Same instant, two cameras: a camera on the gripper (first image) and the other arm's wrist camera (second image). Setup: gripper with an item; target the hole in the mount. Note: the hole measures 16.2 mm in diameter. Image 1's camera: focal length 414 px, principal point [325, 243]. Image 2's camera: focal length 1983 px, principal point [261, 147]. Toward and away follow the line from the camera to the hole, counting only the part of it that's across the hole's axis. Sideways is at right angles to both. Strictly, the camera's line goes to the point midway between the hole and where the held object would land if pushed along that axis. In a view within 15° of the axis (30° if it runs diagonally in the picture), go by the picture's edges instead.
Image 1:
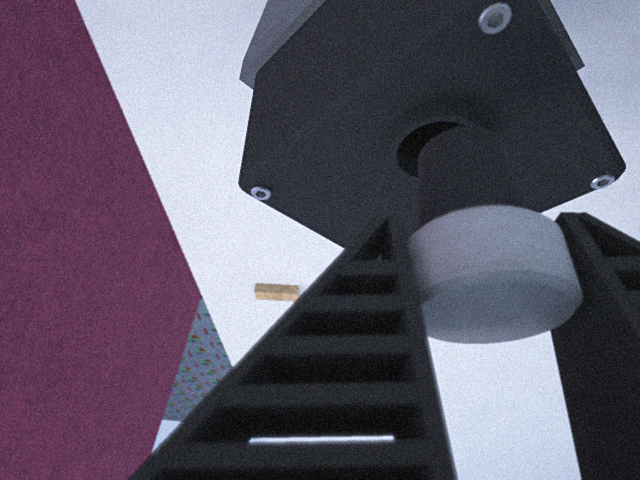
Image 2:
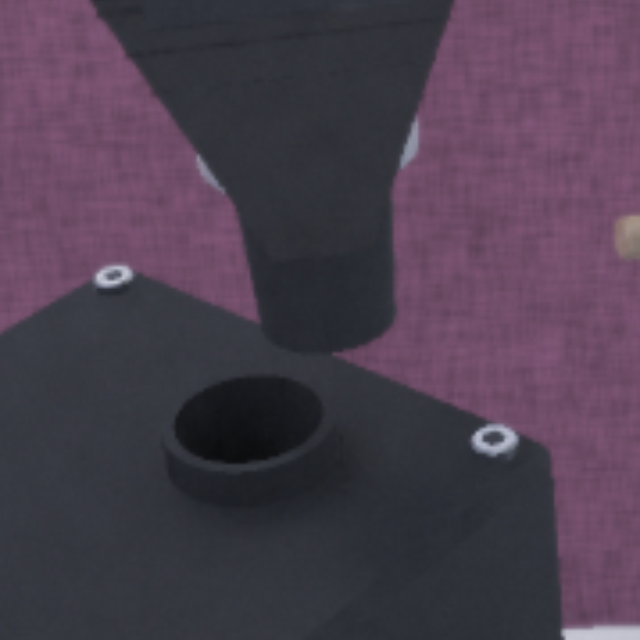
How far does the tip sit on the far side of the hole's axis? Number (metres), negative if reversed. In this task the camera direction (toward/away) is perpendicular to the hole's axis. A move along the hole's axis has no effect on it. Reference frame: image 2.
-0.0009
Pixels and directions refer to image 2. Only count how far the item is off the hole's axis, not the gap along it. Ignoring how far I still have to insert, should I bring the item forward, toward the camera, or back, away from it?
I should bring it back.
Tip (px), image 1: [459, 158]
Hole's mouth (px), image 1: [435, 152]
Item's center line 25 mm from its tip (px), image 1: [483, 288]
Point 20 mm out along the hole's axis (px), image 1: [451, 231]
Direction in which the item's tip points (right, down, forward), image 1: [0.04, -0.84, 0.55]
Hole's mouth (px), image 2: [248, 418]
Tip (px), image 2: [328, 318]
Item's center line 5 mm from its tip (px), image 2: [323, 276]
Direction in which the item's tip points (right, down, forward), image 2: [0.12, 0.90, 0.42]
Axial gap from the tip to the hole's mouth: 0.0115 m
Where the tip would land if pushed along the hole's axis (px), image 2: [339, 410]
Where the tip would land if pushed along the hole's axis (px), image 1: [449, 113]
